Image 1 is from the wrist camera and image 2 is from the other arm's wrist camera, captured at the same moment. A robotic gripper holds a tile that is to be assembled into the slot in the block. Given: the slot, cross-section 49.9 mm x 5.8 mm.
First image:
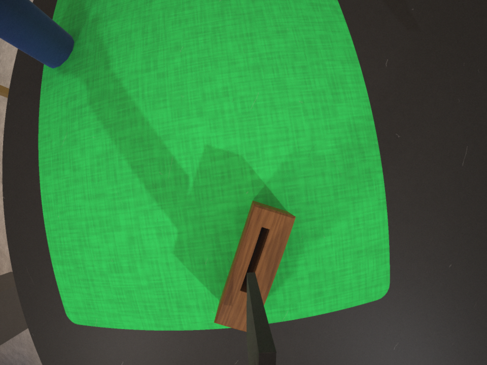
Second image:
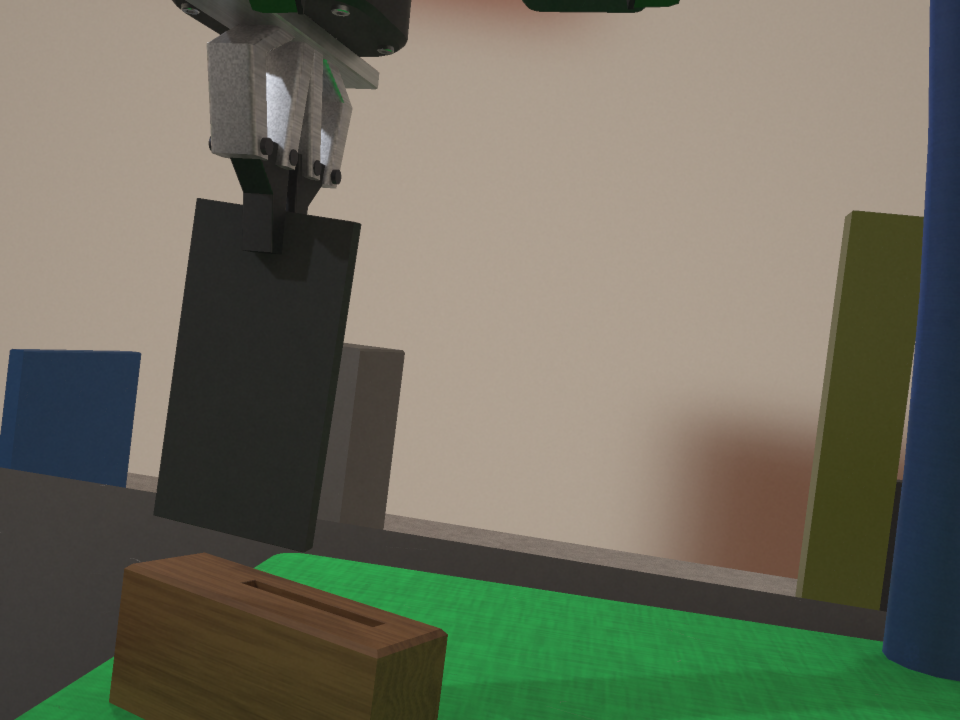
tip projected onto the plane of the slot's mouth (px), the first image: (250, 297)

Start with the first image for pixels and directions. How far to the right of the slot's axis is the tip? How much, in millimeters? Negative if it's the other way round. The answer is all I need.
-3.9
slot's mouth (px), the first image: (254, 261)
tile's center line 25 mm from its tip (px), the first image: (252, 322)
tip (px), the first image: (250, 306)
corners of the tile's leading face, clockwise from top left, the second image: (153, 515), (163, 512), (312, 548), (304, 553)
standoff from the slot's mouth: 14.9 mm
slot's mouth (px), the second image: (310, 602)
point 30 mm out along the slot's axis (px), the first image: (255, 275)

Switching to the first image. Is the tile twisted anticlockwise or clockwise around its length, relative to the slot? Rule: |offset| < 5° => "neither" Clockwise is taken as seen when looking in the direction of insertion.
anticlockwise

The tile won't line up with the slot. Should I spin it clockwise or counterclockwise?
Spin it 17.7° clockwise.
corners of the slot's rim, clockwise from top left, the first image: (261, 227), (269, 229), (247, 292), (240, 290)
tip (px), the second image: (231, 531)

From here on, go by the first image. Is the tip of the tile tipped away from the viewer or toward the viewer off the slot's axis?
away

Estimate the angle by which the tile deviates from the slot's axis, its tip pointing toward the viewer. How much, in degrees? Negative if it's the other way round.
-2.9
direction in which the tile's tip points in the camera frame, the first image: [-0.03, 0.08, 1.00]
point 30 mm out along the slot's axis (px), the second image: (323, 497)

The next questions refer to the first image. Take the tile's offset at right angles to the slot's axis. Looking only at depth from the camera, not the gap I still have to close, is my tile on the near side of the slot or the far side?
It's on the far side.

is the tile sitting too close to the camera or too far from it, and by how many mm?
too far from the camera, 28.4 mm
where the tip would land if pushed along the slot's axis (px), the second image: (225, 581)

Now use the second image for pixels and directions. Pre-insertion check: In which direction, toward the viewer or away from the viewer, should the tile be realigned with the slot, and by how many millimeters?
Toward the viewer, 14.6 mm

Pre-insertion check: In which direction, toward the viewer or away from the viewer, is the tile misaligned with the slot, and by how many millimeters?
Away from the viewer, 14.6 mm
